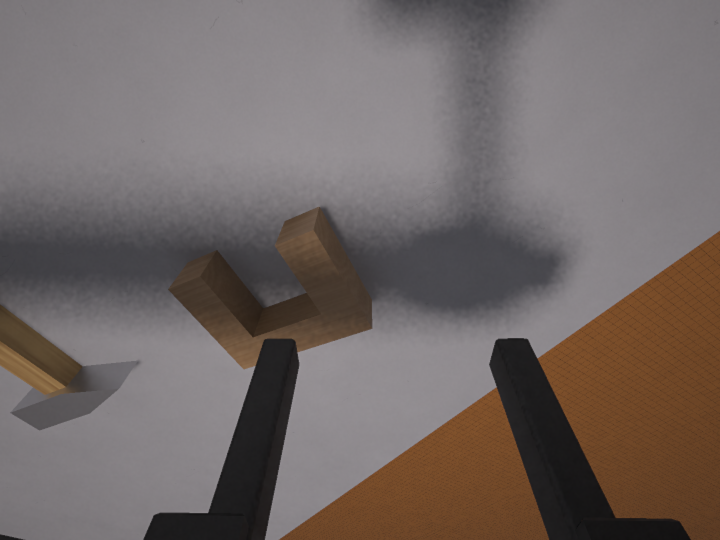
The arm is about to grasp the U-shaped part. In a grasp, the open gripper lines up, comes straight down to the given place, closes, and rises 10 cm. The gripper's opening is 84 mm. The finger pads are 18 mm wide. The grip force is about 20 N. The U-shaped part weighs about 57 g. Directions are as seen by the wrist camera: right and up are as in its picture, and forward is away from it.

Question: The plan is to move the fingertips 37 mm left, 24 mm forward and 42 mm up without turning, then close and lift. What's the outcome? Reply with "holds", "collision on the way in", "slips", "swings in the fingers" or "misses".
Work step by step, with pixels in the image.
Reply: Open fingertips: (234, 257) and (400, 256)
Their height above the table: 18 mm
Way in: clear.
The fingers overlap it by 7 mm from their tips.
Width at the pads: 27 mm
Once gripped, the pads press on it head-on.
Weight: about 57 g
Center of mass: (283, 302), 40 mm horizontally from the middle of where it's gripped
The pads can hold that.
Answer: holds
